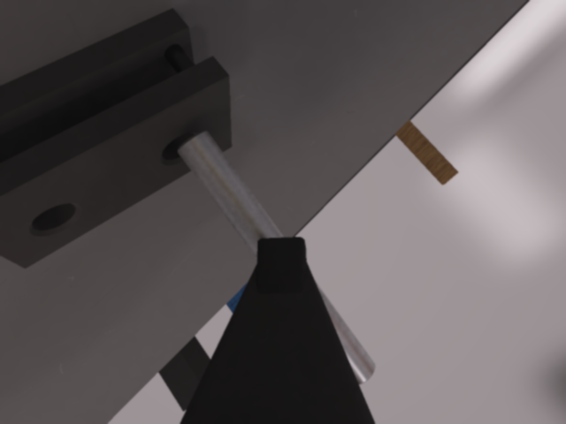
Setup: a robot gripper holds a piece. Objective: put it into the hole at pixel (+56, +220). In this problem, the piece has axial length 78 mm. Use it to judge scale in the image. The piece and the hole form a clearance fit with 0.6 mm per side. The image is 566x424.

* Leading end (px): [191, 139]
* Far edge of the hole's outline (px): [65, 226]
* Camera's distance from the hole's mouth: 11.9 cm
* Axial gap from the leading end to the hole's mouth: 3.0 mm
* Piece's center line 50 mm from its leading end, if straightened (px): [314, 299]
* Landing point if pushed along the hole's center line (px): [184, 131]
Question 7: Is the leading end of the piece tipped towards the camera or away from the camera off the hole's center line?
Towards
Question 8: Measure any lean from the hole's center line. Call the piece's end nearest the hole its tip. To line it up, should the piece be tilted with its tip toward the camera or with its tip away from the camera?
Tilt it 21° with its tip away from the camera.
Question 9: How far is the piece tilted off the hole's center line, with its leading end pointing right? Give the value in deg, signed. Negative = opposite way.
-2
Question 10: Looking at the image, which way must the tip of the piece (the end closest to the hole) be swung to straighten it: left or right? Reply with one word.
right
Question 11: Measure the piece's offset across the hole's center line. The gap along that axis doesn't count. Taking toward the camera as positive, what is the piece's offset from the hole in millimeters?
5.3 mm
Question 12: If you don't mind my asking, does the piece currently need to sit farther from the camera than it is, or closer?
farther
